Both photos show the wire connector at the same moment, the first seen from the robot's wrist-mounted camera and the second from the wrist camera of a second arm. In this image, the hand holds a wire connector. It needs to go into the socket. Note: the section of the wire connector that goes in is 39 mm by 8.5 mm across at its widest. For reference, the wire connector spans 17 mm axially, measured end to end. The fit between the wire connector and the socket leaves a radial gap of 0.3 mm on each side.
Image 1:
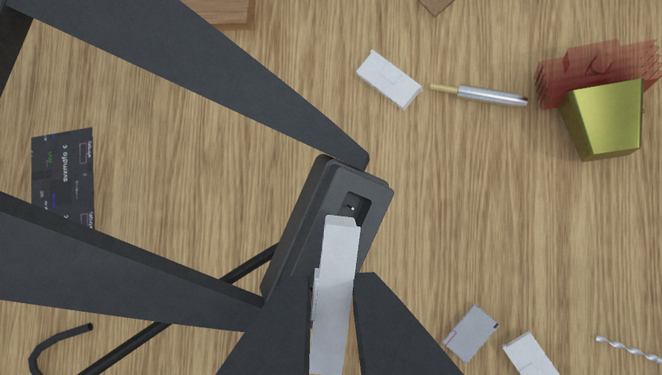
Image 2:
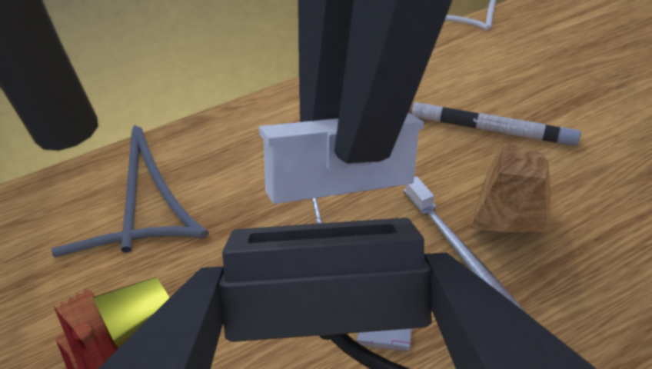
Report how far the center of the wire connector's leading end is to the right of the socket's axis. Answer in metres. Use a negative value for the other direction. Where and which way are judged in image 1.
-0.004

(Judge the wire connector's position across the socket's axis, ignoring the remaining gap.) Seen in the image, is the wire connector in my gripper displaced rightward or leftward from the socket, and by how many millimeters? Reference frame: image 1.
Leftward, 4 mm

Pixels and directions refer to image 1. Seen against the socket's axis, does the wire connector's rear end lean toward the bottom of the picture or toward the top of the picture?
up

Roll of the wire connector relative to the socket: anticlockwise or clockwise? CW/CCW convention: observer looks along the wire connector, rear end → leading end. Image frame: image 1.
anticlockwise

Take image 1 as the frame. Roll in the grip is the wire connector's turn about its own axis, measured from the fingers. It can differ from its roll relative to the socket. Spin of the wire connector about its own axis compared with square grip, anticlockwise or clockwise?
clockwise

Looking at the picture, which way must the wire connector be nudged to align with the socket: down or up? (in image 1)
Up
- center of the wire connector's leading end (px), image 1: [332, 281]
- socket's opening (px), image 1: [334, 253]
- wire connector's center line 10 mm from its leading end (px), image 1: [333, 292]
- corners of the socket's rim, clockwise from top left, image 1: [347, 190], [373, 200], [322, 313], [296, 305]
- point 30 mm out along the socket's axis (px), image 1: [364, 286]
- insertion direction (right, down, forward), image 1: [-0.26, -0.17, 0.95]
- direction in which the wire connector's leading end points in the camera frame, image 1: [-0.02, -0.14, 0.99]
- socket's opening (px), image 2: [322, 233]
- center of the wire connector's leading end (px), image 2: [341, 187]
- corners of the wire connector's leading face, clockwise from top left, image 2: [264, 190], [399, 172], [414, 183], [273, 204]
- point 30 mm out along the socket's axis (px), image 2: [315, 121]
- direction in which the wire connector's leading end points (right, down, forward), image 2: [-0.02, 0.91, 0.42]
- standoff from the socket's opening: 0.013 m
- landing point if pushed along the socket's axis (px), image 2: [343, 233]
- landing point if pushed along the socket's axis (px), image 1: [322, 267]

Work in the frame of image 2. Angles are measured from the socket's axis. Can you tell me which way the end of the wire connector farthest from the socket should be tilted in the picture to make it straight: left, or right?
Left

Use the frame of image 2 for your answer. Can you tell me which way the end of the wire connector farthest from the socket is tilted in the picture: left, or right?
Right

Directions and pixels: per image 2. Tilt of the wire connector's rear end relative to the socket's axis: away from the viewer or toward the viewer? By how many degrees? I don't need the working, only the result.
toward, 13°

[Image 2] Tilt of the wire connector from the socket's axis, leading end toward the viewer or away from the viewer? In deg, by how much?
away, 13°
